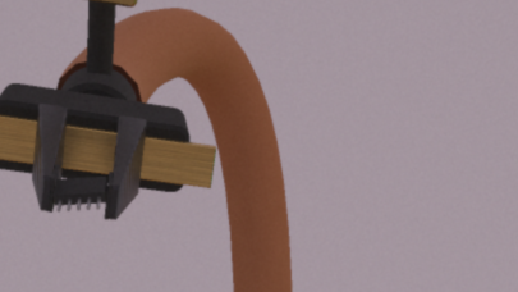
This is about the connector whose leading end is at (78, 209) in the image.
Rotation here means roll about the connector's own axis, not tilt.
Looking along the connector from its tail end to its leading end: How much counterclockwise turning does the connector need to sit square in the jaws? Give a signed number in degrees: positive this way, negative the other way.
+13
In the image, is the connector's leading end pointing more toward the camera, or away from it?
Toward
